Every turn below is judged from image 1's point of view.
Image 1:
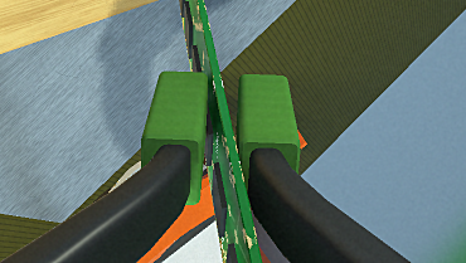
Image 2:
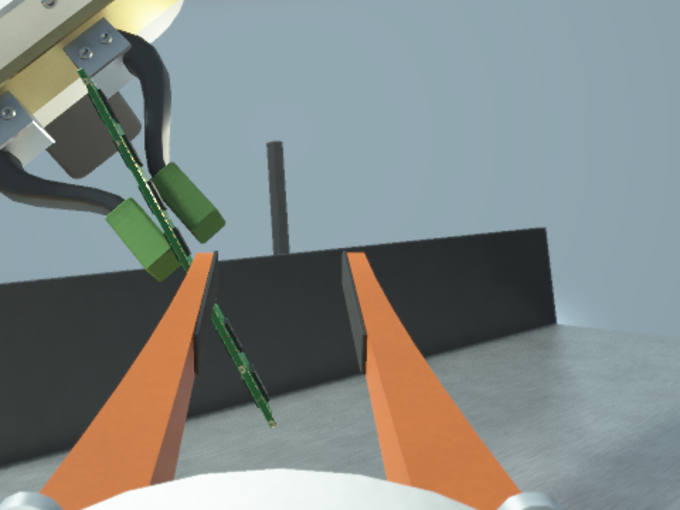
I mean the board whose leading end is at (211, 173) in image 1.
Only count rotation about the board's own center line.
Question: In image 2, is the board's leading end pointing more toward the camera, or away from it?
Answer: Toward
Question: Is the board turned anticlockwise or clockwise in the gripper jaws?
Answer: Anticlockwise
